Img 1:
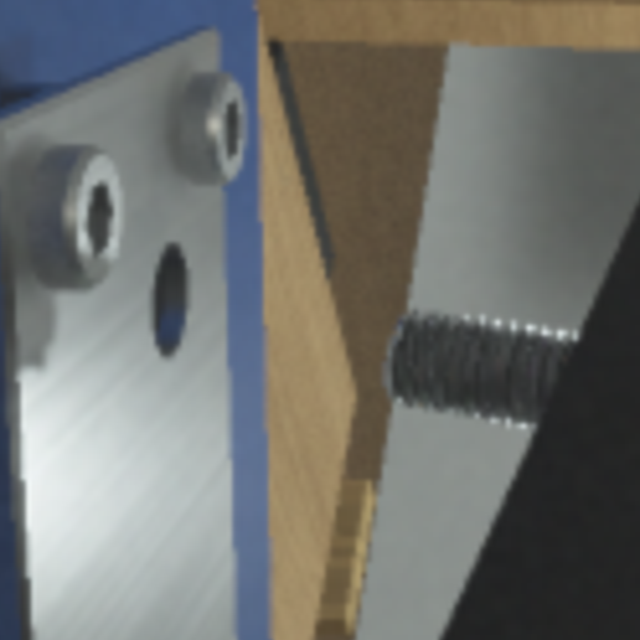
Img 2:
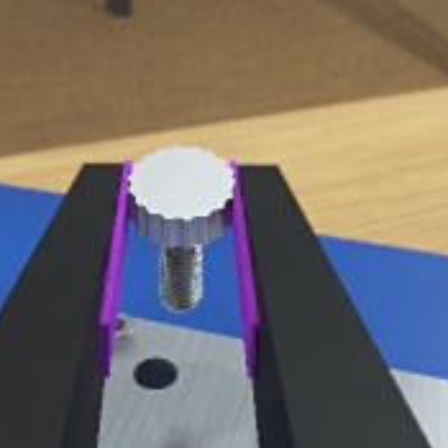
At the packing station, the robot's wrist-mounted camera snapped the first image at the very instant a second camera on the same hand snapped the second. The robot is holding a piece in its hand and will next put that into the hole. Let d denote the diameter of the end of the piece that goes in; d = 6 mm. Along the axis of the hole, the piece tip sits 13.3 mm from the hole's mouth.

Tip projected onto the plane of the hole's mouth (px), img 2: (179, 372)
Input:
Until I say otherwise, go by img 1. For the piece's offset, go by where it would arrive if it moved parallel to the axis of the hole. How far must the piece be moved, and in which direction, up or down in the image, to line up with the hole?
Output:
2.9 mm up
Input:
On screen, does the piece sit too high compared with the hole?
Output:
No
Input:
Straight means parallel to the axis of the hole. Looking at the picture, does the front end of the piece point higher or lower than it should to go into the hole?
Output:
higher
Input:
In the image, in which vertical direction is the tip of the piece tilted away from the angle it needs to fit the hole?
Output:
Up
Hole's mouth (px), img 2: (155, 373)
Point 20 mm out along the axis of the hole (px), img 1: (515, 308)
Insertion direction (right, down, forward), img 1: [-1.00, -0.02, -0.02]
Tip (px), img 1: (404, 355)
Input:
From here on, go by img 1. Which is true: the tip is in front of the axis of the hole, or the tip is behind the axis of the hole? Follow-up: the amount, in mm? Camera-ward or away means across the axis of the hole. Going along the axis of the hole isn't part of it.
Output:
Behind, 2.1 mm
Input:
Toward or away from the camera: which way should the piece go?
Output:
Toward the camera
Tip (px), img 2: (180, 296)
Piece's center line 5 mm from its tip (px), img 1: (483, 369)
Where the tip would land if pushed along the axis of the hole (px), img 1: (178, 350)
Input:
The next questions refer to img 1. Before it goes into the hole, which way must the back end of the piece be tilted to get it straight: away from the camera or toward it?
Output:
The back end must be tilted 12° away from the camera.
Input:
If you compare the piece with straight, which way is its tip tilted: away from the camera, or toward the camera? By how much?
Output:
Away from the camera, 12 degrees
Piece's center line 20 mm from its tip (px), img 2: (181, 193)
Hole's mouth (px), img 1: (170, 300)
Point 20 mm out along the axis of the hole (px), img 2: (155, 256)
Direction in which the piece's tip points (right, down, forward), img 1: [-0.97, -0.14, 0.20]
